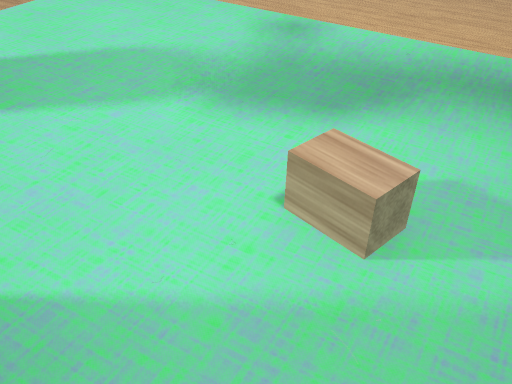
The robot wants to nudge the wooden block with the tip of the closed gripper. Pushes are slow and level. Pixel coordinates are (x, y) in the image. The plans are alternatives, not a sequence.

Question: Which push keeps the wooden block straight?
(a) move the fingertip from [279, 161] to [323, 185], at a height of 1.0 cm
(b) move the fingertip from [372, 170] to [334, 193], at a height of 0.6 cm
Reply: (a)

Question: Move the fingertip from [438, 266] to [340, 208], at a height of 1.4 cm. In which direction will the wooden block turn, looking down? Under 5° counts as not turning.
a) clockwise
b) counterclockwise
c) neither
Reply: a

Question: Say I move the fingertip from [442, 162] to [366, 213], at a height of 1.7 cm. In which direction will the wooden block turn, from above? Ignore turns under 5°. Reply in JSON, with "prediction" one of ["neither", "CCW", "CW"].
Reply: {"prediction": "CW"}

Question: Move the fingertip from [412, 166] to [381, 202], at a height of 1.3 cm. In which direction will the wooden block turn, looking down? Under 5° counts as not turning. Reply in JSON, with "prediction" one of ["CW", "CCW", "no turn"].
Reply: {"prediction": "CW"}

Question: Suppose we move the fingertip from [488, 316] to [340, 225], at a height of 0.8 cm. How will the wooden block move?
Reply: It slides, and turns clockwise by about 25° (seen from above).

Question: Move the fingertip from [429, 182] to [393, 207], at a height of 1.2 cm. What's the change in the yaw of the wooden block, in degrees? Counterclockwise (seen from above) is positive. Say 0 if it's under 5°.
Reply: -25

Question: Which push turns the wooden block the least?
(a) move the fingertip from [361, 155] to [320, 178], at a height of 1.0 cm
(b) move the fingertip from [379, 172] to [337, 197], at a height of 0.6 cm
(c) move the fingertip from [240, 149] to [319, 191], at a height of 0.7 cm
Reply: (c)

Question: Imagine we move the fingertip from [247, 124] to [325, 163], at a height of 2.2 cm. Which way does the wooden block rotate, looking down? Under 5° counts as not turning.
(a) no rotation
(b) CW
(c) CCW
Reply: a

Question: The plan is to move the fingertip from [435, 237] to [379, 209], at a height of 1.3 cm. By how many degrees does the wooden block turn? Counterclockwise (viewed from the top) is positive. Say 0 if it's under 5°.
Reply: 0

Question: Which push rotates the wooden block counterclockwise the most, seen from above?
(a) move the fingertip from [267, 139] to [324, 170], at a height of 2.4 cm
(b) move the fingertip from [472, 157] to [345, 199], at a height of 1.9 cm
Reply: (a)
